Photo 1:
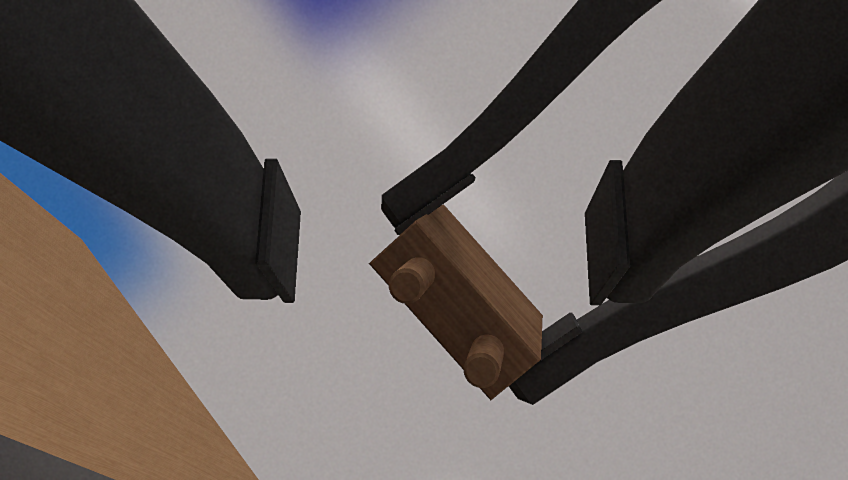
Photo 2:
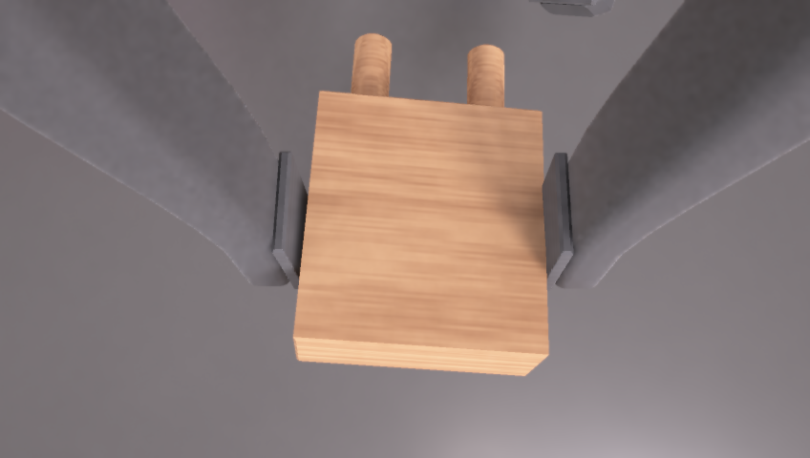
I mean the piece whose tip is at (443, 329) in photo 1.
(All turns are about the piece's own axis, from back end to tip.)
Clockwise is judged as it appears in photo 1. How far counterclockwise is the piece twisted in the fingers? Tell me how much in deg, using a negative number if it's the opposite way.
6.5
